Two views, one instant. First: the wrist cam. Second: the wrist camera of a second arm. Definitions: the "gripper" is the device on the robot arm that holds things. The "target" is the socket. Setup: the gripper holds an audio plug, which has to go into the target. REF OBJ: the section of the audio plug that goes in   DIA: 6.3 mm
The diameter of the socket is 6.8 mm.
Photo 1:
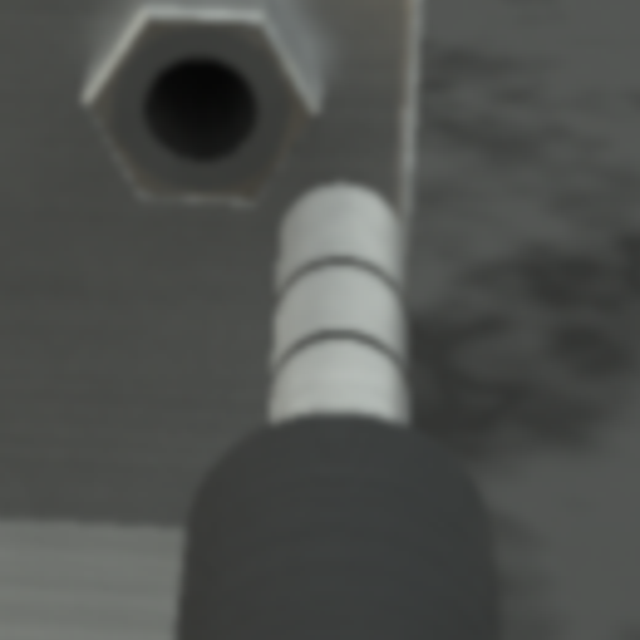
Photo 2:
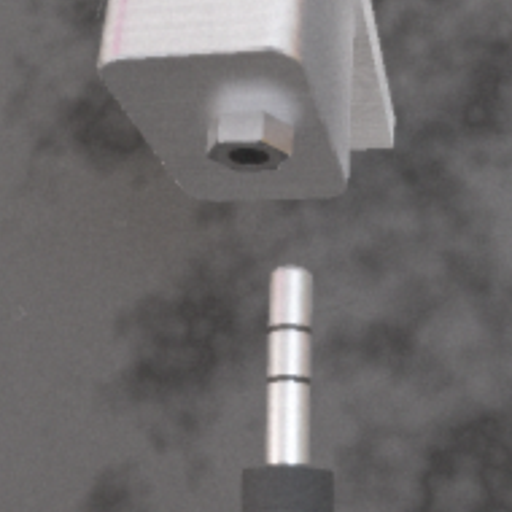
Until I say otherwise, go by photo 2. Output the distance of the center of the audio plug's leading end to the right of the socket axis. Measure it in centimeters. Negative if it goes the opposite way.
+0.8
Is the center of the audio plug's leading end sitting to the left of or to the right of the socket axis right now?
Right
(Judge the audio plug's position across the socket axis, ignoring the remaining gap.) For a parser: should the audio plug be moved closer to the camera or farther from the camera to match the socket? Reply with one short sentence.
It should be moved farther from the camera.
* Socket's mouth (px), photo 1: (200, 109)
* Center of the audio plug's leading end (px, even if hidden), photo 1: (341, 233)
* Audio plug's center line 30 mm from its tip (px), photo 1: (338, 548)
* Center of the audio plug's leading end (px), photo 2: (291, 270)
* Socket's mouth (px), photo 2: (248, 156)
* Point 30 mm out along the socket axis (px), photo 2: (238, 341)
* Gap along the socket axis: 2.0 cm
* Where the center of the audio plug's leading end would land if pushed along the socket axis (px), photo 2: (297, 149)
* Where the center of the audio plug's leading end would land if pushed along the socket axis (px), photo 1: (342, 84)
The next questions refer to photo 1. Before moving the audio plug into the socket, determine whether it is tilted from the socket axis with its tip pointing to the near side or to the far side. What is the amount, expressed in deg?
0°
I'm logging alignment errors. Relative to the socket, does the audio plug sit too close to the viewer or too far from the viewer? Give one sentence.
It sits too close to the viewer.
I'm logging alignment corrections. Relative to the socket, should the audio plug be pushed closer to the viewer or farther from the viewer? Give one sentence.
It should be pushed farther from the viewer.
